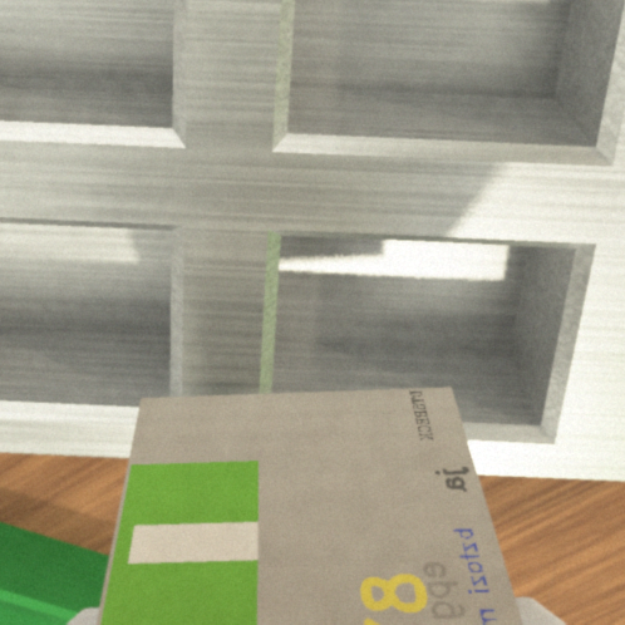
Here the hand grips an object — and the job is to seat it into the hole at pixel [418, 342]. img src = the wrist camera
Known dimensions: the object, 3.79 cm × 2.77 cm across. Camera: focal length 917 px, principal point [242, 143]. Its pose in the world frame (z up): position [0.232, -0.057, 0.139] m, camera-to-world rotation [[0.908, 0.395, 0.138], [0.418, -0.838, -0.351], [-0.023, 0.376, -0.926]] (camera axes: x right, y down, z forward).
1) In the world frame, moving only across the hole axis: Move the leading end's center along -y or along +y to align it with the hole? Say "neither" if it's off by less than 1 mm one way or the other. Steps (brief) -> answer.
Move right ≈ 18.3 mm, along [0.83, 0.57, 0.00]
Move to the far side ≈ -8.4 mm, along [0.57, -0.83, 0.00]
y: 18.3 × 0.57 + -8.4 × -0.83 = 17.4 mm
Final answer: +y

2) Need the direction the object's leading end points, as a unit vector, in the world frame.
[0.00, 0.00, -1.00]

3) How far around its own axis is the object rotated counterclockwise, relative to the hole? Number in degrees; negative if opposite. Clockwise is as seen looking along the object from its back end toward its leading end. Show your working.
Across its leading end, its midline runs from [156, 483] to [444, 474]
Matched to the hole, that would run from [155, 472] to [443, 485]
So it's rolled about 6° counterclockwise
Final answer: 6

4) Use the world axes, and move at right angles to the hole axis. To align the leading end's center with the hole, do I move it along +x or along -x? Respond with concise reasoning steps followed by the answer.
Move right ≈ 18.3 mm, along [0.83, 0.57, 0.00]
Move to the far side ≈ -8.4 mm, along [0.57, -0.83, 0.00]
x: 18.3 × 0.83 + -8.4 × 0.57 = 10.4 mm
Final answer: +x

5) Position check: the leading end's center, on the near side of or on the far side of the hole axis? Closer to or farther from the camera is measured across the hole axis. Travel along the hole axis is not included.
far side

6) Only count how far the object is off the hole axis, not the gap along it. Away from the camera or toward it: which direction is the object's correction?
Toward the camera.
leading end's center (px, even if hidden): [299, 479]
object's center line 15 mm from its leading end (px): [303, 574]
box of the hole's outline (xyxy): [270, 241, 580, 434]
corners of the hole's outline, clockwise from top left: [281, 241], [580, 255], [544, 434], [270, 421]
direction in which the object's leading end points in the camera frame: [0.02, -0.38, 0.93]
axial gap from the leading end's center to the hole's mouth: 14.2 mm
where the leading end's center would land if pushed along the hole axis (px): [295, 407]
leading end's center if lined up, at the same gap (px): [436, 408]
